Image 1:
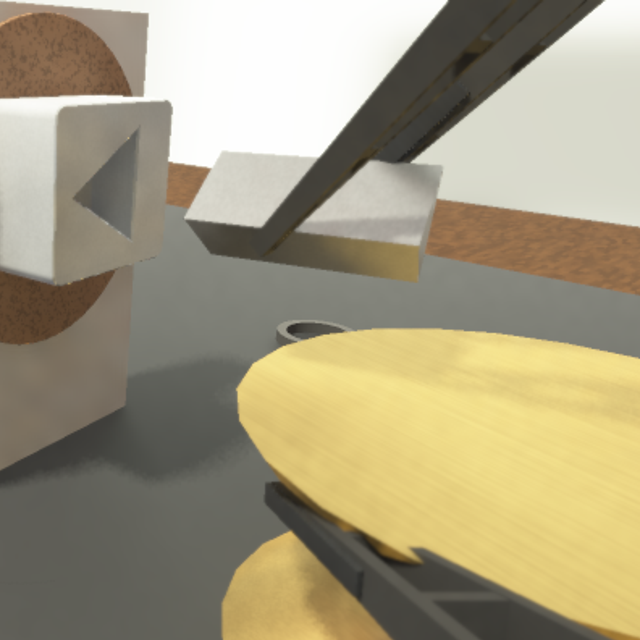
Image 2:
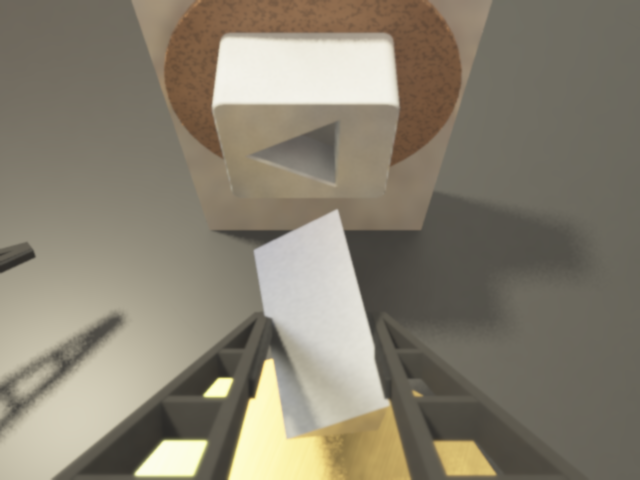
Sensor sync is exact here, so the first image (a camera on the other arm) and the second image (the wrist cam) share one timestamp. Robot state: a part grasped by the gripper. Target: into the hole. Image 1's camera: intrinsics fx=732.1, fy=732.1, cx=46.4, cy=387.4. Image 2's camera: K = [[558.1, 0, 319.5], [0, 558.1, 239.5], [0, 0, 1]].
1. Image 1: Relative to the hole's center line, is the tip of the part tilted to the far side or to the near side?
near side
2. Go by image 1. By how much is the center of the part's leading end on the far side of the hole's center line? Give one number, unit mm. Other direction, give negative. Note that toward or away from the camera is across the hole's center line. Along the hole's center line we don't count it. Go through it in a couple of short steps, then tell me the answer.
Image 1: tip at (206, 208), hole at (116, 190)
Image 2: tip at (309, 240), hole at (307, 156)
Let g be the gap along the axis, d the offset away from image 1's camera, and s the offset downward in image 1
s ≈ 1.1 mm
In image 1 it looks 22.3 mm out along the axis: 0.8 g + 0.6 d = 22.3
In image 2 it looks 0.8 mm across the axis (right is positive): 0.99 d - 0.17 s = 0.8
Solving: g = 27.1 mm, d = 1.0 mm
Final answer: 1.0
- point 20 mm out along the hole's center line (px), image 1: (180, 199)
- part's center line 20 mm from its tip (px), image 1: (289, 217)
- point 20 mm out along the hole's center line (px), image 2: (306, 215)
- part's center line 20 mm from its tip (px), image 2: (324, 308)
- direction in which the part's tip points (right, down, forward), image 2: [-0.20, -0.85, 0.48]
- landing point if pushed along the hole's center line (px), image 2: (309, 159)
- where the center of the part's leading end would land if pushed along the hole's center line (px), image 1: (117, 194)
